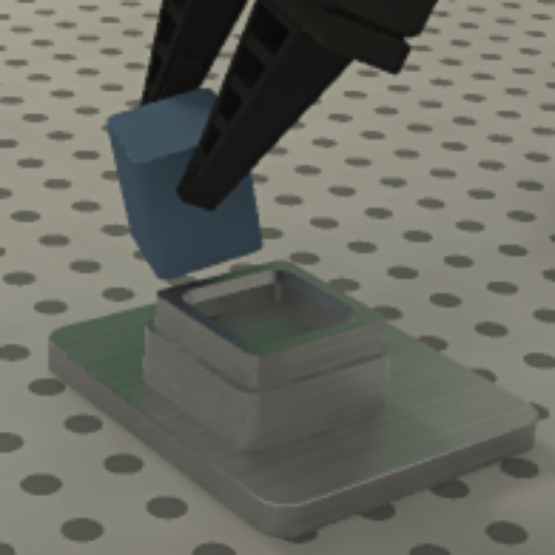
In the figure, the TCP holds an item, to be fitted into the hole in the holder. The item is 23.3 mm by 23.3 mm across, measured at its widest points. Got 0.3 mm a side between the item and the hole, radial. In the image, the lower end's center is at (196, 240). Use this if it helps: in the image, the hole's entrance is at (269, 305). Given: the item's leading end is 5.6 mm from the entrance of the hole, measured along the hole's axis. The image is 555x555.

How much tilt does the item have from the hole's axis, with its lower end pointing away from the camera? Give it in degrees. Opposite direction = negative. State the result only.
9
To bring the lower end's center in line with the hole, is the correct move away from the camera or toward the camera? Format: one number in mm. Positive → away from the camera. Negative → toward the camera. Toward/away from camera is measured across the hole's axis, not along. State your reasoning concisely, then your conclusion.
Lower end at (196, 240), hole at (269, 305)
Gap along the axis ≈ 5.6 mm
Pushed straight in, it lands at (194, 264)
Its miss has a component of 35.6 px away from the camera
Scale that way ≈ 2.0 px/mm
Offset = 35.6 / 2.0 = 17.8 mm
Answer: -17.8
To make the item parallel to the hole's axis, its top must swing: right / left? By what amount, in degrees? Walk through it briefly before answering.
Lower end at (196, 240)
20 mm back along its center line: (180, 157)
If it were straight, that would be at (200, 150)
The difference has a component of 19.5 px left
At about 4.92 px/mm, that's 19.5 / 4.92 = 4.0 mm
Its top leans asin(4.0 / 20) = 12° that way, so its lower end points right
Answer: 12° right
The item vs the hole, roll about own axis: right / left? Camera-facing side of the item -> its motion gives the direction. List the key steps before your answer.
Across its lower end, its midline runs from (143, 257) to (247, 223)
Matched to the hole, that would run from (151, 264) to (239, 217)
So it's rolled about 17° left
Answer: Left
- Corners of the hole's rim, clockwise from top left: (187, 295), (280, 272), (353, 314), (258, 341)
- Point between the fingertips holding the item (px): (172, 170)
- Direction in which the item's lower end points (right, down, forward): [0.15, 0.80, 0.58]
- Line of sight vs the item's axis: 59°
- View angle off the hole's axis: 65°
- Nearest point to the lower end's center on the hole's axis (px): (271, 279)
